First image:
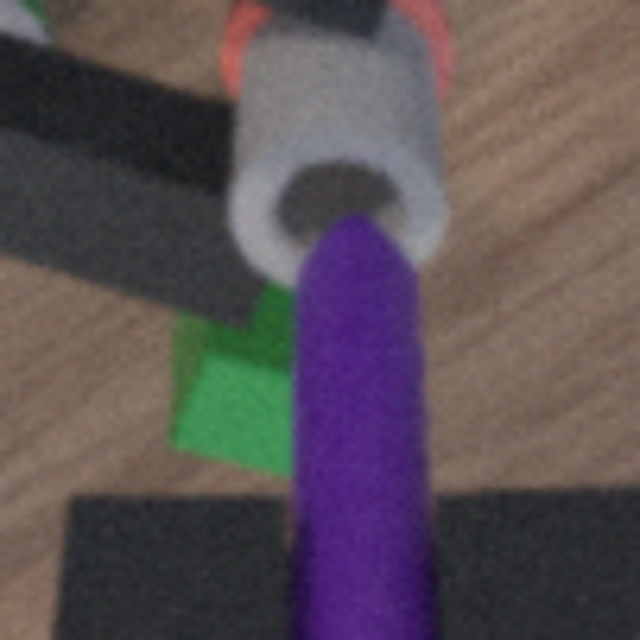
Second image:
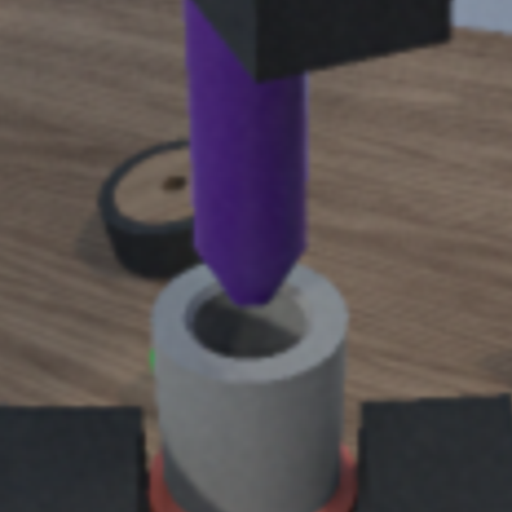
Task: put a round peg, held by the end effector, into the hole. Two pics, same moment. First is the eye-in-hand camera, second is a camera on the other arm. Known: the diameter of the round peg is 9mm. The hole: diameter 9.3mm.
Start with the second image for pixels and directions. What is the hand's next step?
Move the round peg 1 mm towards the camera. Then push it straight in.
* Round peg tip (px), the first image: [355, 235]
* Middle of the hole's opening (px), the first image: [338, 216]
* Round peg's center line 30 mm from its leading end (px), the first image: [362, 547]
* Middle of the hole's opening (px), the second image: [249, 316]
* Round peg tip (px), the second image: [252, 292]
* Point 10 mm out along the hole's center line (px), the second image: [247, 217]
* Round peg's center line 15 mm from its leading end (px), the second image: [249, 139]
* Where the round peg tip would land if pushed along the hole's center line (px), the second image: [252, 305]
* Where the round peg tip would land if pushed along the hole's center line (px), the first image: [355, 223]
